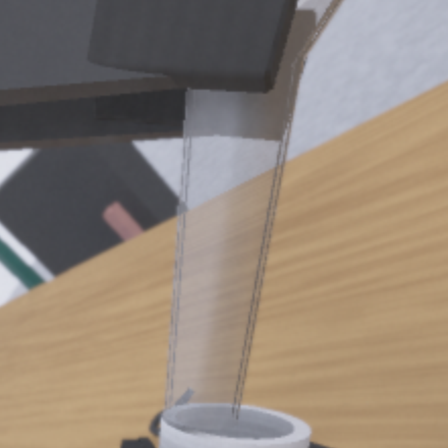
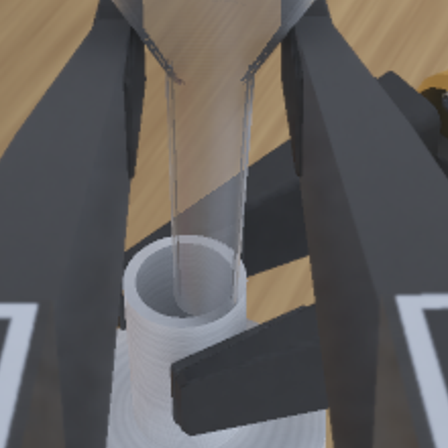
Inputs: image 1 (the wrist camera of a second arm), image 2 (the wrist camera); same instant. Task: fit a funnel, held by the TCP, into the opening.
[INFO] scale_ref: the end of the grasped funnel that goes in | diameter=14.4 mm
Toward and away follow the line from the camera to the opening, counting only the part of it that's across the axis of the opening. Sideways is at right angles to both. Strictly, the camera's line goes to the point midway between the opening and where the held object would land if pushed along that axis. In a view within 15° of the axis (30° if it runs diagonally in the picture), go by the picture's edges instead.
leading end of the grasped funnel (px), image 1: [200, 417]
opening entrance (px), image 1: [232, 421]
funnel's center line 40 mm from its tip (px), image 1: [233, 147]
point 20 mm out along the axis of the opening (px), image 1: [246, 298]
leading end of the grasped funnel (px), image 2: [205, 293]
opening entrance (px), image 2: [184, 279]
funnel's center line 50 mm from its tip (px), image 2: [210, 65]
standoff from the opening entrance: 1.1 mm
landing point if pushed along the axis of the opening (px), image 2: [205, 298]
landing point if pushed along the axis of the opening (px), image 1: [199, 423]
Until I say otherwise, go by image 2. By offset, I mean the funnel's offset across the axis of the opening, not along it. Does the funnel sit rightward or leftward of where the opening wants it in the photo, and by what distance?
Rightward, 3.8 mm
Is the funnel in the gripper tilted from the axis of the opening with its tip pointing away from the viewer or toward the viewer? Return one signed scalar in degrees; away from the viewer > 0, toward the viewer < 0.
-2
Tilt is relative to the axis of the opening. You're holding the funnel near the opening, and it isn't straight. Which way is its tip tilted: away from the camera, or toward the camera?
toward
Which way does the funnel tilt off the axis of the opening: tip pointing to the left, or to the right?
left
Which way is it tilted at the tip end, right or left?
left
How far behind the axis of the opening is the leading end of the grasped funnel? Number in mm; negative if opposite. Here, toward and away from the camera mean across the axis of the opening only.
-4.8
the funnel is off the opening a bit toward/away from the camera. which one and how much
toward, 4.8 mm
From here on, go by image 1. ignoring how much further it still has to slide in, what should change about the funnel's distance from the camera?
make it farther
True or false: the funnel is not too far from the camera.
True
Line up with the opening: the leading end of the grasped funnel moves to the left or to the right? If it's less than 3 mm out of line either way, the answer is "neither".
right
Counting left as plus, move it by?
-5.1 mm
